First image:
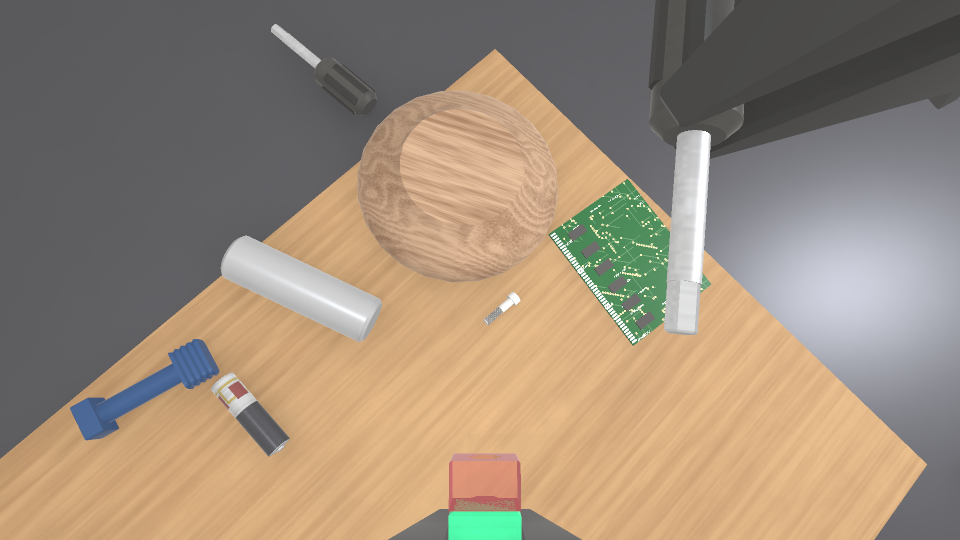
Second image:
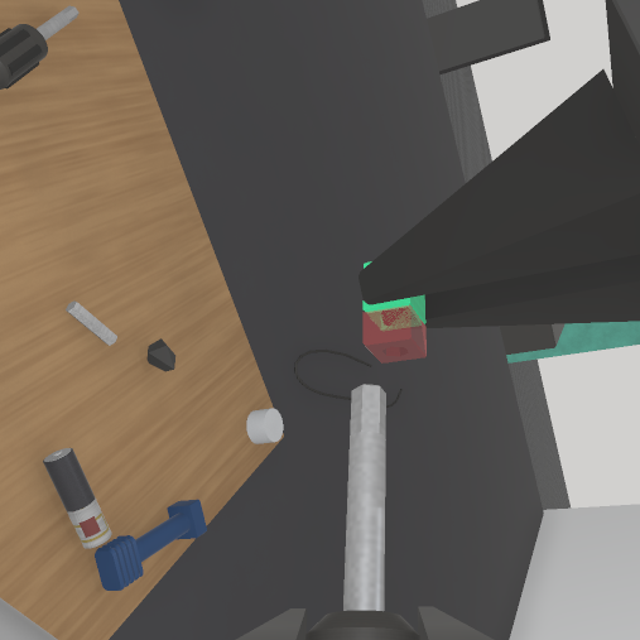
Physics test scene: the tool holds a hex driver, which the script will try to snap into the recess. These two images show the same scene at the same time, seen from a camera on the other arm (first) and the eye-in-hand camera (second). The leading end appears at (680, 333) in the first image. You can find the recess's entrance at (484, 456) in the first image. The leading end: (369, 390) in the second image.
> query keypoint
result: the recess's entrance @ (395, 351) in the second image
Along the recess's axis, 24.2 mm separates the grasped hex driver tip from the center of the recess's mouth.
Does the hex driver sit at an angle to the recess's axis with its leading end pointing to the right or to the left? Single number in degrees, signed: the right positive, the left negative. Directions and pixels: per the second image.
+1.0

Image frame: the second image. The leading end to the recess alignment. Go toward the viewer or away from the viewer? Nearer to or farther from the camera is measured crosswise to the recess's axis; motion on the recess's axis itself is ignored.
away

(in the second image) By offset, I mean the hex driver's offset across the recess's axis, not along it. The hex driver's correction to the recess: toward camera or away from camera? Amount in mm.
Away from camera, 38.8 mm.

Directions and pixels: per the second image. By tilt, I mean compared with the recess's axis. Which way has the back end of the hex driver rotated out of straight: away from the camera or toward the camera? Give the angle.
Toward the camera, 7.3°
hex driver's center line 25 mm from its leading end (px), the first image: (688, 211)
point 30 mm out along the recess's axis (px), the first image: (484, 308)
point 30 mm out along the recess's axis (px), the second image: (397, 468)
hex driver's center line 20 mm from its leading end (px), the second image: (366, 491)
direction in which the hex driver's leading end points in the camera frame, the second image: [0.00, -0.86, 0.52]
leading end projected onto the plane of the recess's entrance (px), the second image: (369, 279)
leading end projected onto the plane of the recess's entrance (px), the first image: (689, 461)

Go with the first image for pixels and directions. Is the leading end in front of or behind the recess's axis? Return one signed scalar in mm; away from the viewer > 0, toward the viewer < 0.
-0.9

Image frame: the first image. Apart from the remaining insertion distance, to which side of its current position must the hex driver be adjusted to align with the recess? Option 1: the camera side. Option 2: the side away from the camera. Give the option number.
2

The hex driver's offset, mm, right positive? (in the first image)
39.3 mm

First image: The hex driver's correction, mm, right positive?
-39.3 mm

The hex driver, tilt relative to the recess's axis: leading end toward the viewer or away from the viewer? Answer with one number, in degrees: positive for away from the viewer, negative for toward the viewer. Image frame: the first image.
+0.3
